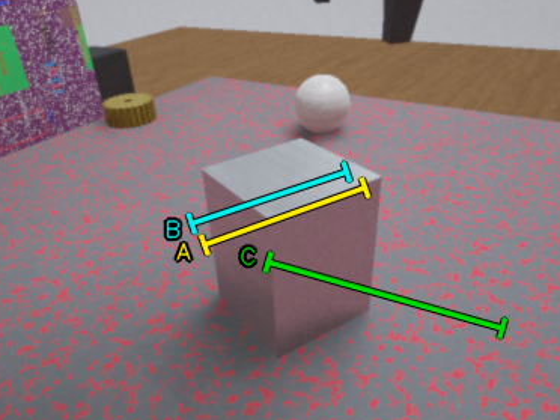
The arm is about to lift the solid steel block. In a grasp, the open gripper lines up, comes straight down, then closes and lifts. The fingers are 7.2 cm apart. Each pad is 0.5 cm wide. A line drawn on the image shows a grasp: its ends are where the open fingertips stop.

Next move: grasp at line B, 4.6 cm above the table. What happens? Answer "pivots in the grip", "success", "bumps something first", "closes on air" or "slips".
success
